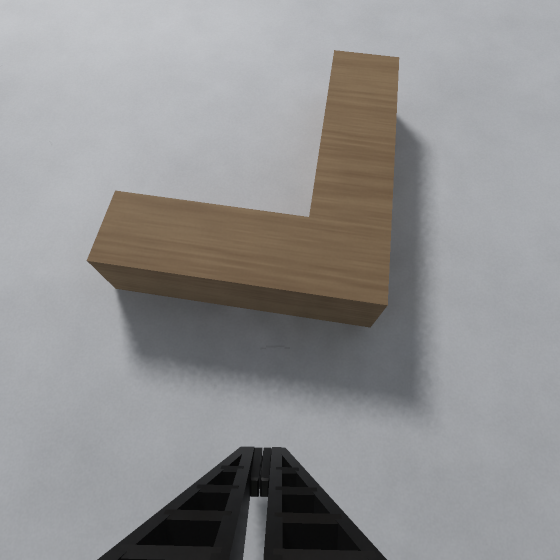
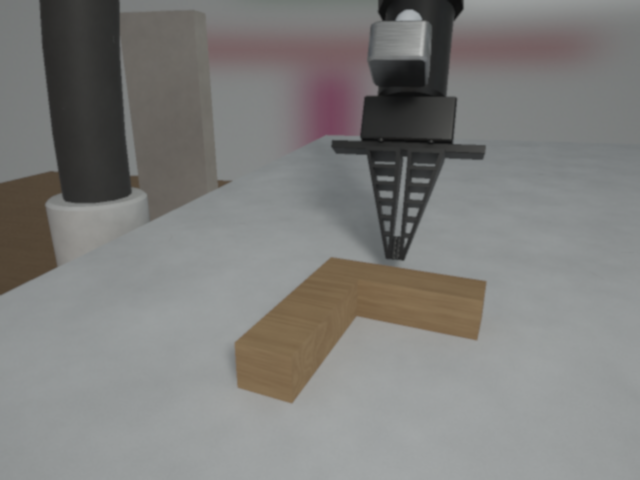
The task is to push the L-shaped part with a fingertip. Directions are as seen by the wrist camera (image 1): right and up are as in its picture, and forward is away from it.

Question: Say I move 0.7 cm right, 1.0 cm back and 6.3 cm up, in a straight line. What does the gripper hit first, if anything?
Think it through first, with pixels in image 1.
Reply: Path of the gripper's tip: (263, 455) to (289, 230)
Height above the table: 0.9 cm to 4.3 cm
Nothing is in the way.
Answer: Nothing

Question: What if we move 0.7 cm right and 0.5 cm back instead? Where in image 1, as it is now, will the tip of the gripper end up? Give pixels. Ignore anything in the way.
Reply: (287, 463)

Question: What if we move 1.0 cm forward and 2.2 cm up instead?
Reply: (264, 367)
